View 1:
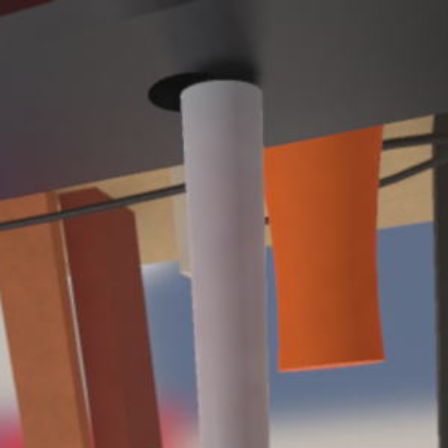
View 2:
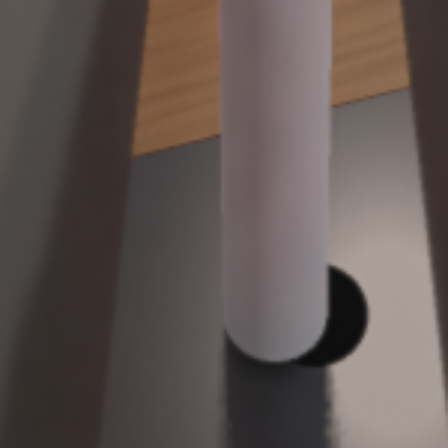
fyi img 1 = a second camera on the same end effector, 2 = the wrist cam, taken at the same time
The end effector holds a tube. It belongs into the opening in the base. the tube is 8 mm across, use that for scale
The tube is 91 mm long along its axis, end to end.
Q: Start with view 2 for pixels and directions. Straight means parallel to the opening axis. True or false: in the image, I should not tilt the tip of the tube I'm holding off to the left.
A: True

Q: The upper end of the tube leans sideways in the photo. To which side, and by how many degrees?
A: Right, 4°

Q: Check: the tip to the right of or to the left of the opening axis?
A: left

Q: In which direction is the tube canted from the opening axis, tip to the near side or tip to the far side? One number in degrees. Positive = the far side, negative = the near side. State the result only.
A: -5

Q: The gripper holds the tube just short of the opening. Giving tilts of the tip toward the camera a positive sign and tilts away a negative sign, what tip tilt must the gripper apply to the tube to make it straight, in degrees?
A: -5°

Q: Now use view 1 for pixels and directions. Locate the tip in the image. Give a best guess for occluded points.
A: (221, 95)

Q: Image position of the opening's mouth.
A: (189, 93)

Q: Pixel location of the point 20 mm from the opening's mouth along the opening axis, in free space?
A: (210, 307)

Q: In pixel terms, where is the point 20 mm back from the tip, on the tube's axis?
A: (230, 312)

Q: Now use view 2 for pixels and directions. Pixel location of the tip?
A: (275, 312)

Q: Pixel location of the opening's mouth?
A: (315, 313)

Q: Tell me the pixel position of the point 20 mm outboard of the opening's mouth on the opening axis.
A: (303, 129)

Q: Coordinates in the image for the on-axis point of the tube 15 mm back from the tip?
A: (275, 160)

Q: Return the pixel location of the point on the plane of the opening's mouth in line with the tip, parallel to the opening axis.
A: (275, 317)

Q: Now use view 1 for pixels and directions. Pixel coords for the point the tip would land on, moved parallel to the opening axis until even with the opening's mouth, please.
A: (220, 89)
